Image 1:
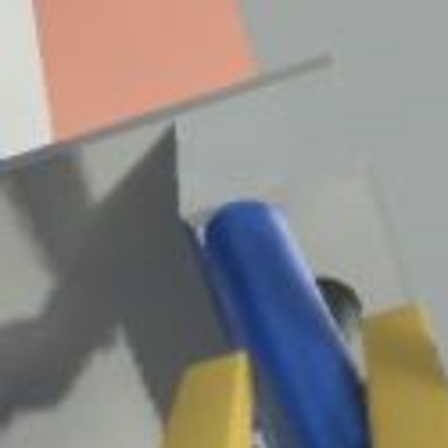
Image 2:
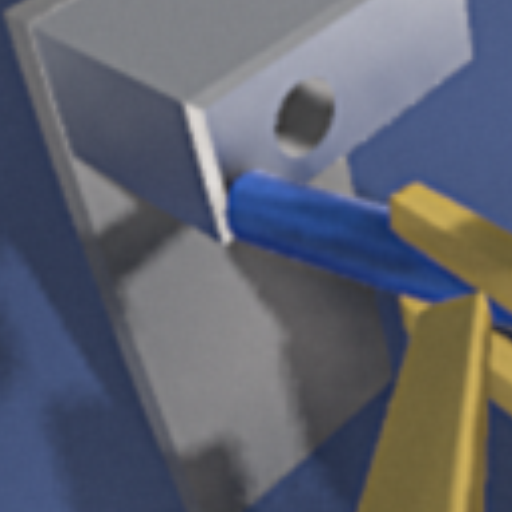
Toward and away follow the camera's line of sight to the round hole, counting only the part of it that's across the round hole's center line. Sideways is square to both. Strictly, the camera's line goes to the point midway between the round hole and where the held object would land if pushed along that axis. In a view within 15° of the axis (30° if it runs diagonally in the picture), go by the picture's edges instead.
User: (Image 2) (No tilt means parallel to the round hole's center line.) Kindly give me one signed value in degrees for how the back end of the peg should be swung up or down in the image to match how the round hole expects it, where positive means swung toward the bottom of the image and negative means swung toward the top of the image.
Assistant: +8°
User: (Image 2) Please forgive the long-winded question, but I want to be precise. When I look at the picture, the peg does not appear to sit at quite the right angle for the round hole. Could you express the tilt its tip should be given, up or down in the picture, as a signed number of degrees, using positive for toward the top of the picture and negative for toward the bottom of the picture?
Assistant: +8°
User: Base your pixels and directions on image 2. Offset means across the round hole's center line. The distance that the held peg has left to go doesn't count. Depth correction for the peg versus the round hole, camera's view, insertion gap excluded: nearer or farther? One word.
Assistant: farther
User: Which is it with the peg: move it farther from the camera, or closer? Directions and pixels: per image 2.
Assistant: Move it farther from the camera, 5.6 mm.
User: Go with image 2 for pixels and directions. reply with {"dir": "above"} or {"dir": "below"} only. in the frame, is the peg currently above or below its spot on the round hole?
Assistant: {"dir": "below"}
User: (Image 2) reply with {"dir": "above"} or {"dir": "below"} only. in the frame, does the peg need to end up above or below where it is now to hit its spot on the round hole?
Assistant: {"dir": "above"}
